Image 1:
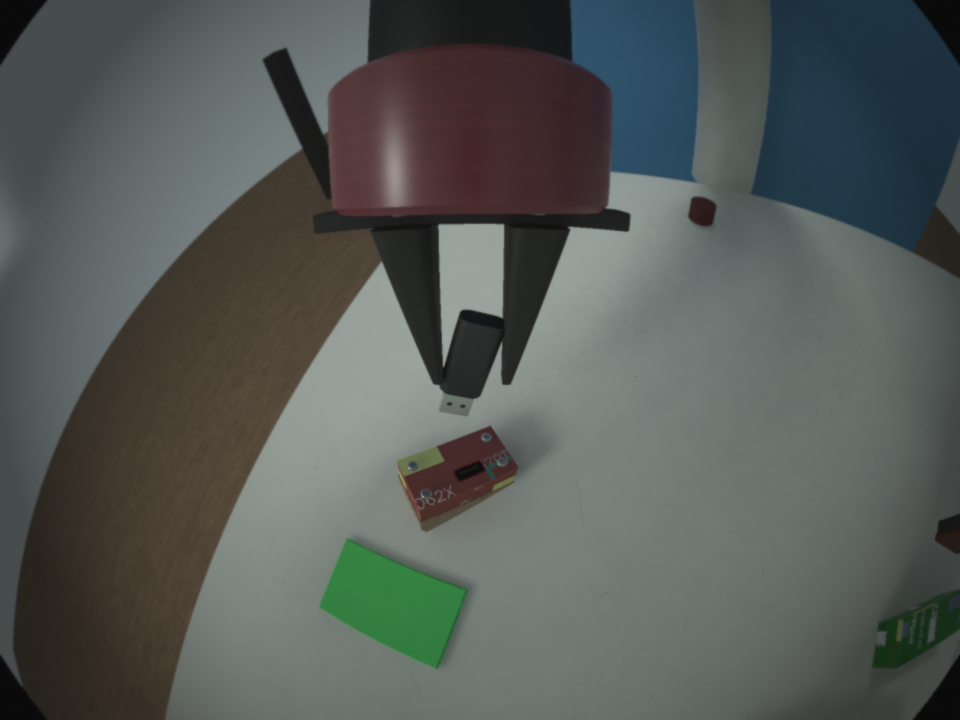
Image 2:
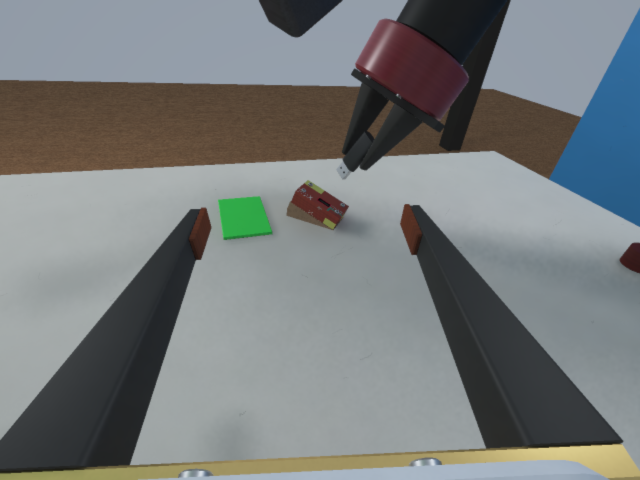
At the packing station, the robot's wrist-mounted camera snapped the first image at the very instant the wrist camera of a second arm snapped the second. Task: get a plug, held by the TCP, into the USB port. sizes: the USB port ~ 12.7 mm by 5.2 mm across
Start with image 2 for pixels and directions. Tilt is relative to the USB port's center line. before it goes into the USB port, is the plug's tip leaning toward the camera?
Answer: no
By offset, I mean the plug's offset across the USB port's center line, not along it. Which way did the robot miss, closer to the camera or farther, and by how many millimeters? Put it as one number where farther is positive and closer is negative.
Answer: +17 mm
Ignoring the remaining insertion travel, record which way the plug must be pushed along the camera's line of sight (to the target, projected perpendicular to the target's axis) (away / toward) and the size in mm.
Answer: Toward, 17 mm
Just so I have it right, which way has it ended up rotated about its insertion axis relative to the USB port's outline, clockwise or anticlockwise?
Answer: Clockwise
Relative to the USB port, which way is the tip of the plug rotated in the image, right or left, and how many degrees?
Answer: Left, 11 degrees
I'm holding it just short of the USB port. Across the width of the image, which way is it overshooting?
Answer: To the right.
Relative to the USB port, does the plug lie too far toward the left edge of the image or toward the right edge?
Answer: It lies too far toward the right edge.
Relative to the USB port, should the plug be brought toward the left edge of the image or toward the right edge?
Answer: It should be brought toward the left edge.
